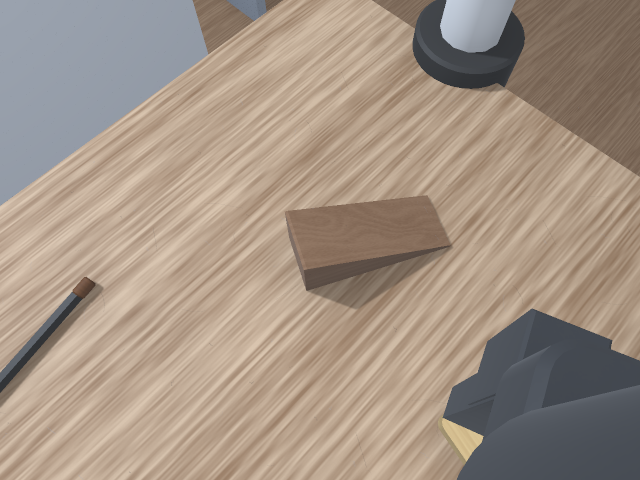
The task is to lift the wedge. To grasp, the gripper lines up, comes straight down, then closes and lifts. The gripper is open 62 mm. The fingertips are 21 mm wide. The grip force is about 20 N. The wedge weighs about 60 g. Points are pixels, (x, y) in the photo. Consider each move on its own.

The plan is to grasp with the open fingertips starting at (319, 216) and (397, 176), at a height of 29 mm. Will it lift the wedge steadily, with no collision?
No.

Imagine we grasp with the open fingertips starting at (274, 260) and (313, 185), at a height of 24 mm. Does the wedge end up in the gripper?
No

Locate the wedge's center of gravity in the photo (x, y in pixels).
(349, 240)

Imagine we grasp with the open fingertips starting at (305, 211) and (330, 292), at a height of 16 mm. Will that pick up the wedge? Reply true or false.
true

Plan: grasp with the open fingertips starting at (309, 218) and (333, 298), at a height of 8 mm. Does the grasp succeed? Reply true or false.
true

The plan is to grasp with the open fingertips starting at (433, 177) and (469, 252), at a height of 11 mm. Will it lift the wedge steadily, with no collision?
No

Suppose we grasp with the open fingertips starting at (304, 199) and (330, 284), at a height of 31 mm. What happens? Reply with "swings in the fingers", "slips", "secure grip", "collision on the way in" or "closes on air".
secure grip

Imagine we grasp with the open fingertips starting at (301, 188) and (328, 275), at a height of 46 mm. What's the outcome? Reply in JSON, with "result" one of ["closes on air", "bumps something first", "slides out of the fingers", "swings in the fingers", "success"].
{"result": "closes on air"}

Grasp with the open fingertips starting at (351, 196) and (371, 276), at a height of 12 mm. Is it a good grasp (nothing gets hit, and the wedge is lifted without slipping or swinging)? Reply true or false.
true

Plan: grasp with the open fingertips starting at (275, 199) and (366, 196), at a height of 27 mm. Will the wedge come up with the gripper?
No.

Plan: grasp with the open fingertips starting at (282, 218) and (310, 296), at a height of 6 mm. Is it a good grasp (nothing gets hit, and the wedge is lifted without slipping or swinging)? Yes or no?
Yes

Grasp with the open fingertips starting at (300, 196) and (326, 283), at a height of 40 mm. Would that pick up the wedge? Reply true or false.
false

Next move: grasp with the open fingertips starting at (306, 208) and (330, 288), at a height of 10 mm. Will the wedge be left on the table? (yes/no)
no
